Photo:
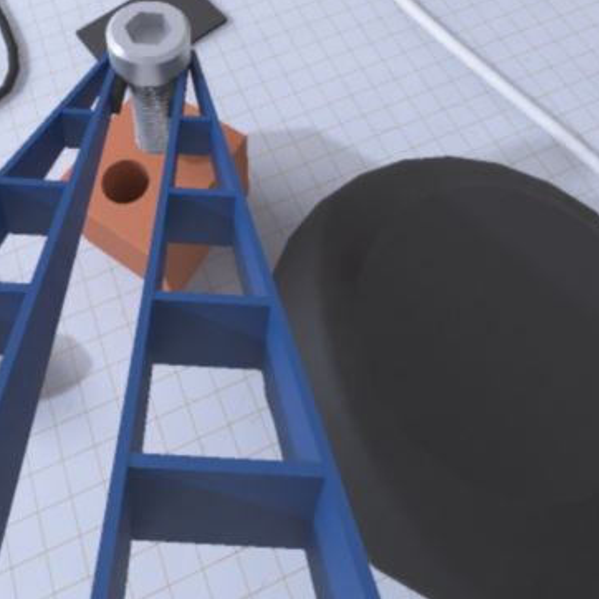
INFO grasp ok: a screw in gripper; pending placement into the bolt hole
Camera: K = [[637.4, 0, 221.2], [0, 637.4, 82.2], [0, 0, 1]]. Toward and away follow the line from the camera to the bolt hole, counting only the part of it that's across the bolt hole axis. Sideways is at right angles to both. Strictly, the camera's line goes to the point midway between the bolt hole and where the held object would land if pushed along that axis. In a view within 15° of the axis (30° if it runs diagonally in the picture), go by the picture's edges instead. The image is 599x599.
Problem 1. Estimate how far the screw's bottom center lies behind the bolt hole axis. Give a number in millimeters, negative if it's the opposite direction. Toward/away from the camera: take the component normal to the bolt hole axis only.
5.9

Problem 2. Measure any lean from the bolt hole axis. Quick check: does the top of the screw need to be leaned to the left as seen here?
Yes.

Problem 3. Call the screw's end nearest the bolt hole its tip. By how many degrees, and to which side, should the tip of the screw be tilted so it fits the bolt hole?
6° to the right

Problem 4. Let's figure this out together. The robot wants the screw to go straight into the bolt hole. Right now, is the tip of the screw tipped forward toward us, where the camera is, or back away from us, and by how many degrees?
Forward toward us, 2 degrees.

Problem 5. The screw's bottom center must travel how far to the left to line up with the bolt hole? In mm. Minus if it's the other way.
12.3

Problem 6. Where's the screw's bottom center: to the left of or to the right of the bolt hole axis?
right

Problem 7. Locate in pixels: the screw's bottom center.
[157, 137]

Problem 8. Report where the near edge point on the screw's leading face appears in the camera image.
[163, 154]

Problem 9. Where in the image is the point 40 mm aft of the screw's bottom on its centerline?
[149, 43]

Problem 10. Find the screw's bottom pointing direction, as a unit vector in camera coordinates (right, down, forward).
[-0.04, 0.60, 0.80]

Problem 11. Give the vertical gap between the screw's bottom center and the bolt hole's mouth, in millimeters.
6.9 mm

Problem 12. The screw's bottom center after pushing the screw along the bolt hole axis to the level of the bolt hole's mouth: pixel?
[160, 148]

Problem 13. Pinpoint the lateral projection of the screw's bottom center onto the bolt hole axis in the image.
[120, 170]

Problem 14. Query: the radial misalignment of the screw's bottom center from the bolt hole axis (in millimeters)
13.6 mm
